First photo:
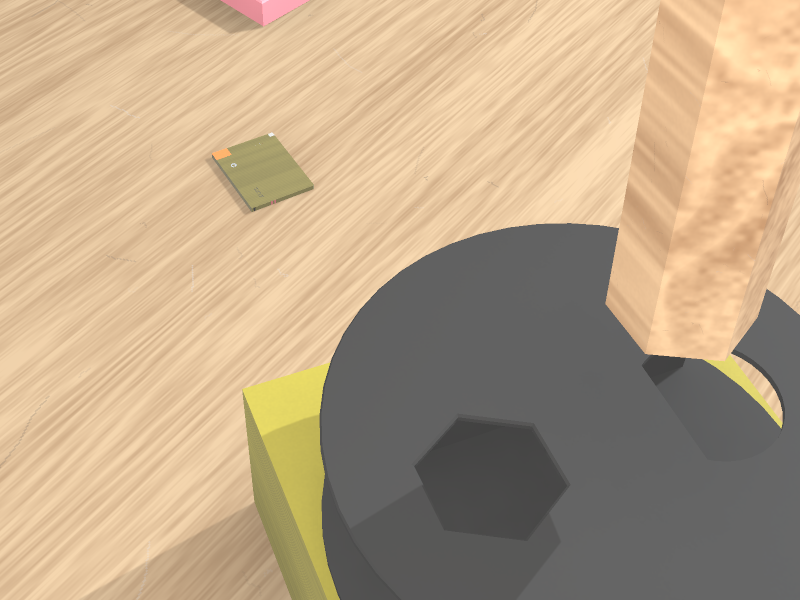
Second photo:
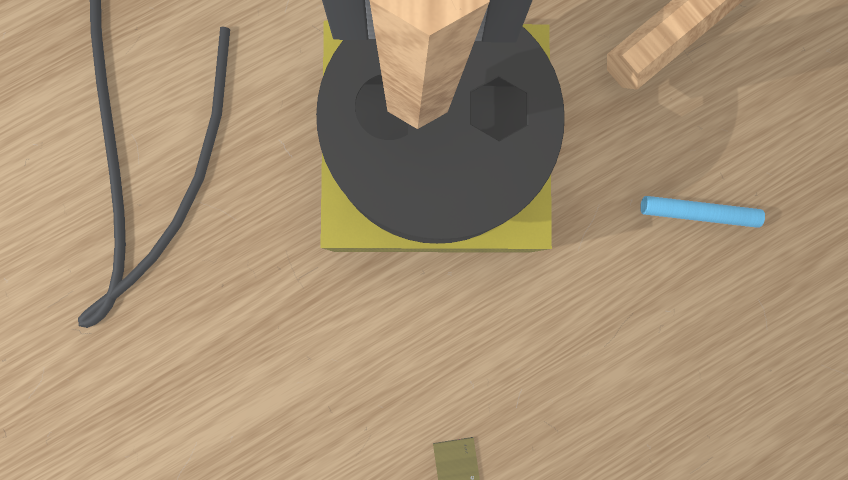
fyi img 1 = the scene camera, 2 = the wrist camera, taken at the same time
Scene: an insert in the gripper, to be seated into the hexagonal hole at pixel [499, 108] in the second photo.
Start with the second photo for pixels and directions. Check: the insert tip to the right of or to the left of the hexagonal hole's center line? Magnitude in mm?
left, 34.7 mm

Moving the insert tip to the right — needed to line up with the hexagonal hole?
yes

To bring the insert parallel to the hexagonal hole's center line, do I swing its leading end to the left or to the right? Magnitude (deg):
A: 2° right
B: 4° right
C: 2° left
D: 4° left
A

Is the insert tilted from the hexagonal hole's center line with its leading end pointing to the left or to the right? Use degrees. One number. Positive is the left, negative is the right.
2

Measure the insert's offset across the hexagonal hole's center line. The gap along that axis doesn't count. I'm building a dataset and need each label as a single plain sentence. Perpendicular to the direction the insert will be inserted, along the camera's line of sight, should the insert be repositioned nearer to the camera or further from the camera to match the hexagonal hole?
It should be repositioned further from the camera.

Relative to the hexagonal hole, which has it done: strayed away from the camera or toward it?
toward

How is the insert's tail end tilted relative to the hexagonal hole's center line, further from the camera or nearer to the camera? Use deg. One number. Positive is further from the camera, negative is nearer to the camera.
-5

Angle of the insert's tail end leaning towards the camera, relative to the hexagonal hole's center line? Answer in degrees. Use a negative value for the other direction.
5
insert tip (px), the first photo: (681, 310)
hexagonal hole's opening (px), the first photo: (490, 474)
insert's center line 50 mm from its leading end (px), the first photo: (738, 77)
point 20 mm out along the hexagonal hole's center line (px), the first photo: (501, 413)
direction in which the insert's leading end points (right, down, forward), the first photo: [-0.01, 0.72, 0.69]
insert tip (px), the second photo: (417, 94)
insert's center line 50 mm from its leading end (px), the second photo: (421, 57)
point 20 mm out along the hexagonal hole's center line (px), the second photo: (507, 94)
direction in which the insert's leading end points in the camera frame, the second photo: [-0.03, -0.03, 1.00]
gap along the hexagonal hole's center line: 29.0 mm
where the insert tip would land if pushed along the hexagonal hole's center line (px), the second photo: (416, 114)
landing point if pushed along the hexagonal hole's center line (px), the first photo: (648, 403)
